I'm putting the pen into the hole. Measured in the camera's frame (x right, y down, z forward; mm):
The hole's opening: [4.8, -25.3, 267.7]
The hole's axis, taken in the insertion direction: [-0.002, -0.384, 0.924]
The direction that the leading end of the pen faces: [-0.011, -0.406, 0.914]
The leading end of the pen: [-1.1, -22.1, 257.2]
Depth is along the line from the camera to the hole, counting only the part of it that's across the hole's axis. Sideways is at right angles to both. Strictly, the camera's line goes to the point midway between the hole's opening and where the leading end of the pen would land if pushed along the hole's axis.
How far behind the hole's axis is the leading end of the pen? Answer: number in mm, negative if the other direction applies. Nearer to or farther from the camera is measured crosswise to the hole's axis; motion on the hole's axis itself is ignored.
-1.3
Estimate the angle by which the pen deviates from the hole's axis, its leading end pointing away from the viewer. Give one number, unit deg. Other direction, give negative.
-1
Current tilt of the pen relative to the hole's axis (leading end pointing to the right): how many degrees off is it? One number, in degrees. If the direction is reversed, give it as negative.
0
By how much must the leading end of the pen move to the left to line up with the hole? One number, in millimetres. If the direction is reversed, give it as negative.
-5.9
